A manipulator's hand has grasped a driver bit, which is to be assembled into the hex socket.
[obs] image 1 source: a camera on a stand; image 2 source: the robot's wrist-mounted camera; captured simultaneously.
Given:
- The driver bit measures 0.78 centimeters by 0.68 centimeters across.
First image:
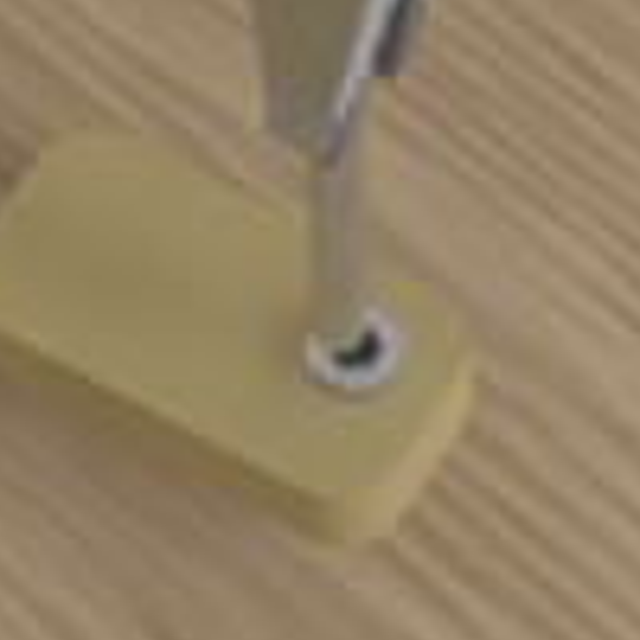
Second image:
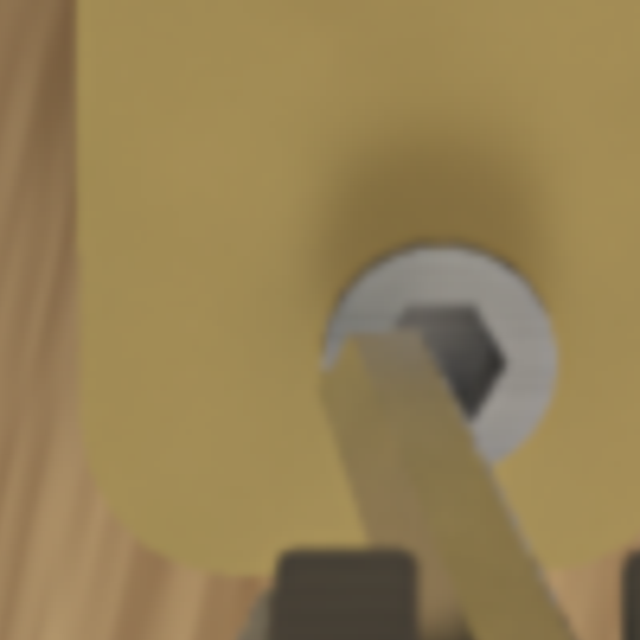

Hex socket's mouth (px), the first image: (356, 347)
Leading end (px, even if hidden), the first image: (337, 333)
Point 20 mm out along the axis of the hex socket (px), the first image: (349, 274)
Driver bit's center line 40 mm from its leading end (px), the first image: (338, 164)
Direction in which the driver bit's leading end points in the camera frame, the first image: [-0.03, 0.53, 0.84]
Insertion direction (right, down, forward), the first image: [0.02, 0.50, 0.87]
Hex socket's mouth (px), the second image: (440, 363)
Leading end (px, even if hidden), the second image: (383, 386)
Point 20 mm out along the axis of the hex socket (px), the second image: (455, 431)
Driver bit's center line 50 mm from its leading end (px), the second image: (485, 631)
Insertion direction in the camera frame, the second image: [-0.05, -0.11, 0.99]
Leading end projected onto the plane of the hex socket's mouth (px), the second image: (379, 357)
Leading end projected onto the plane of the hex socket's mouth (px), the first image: (340, 365)
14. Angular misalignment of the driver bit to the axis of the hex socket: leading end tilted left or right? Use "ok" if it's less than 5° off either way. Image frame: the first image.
ok
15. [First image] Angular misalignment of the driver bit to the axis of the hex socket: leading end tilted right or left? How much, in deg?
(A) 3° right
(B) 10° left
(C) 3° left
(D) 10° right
C
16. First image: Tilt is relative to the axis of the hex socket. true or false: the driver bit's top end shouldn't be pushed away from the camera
true
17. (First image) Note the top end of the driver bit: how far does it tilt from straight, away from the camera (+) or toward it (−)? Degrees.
2°
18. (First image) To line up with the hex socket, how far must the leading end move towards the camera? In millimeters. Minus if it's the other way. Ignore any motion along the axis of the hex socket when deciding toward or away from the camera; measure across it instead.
-3
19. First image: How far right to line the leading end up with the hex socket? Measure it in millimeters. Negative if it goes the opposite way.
3
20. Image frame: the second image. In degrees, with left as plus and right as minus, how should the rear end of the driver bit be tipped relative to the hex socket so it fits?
+4°
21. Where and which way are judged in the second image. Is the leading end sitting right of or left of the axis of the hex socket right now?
Left
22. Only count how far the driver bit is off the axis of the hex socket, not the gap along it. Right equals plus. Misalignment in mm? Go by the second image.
-4 mm
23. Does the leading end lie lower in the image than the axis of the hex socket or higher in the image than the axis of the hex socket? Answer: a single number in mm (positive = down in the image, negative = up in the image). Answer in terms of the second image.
0
